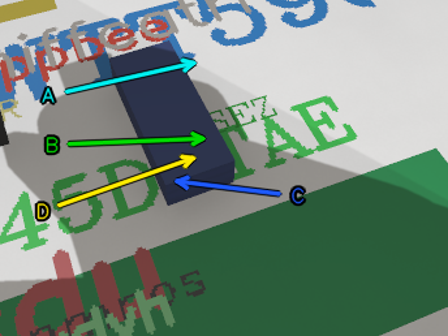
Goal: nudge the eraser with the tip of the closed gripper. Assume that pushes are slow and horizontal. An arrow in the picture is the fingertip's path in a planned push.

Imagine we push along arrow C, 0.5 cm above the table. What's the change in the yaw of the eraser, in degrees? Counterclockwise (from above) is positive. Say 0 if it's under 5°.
-23
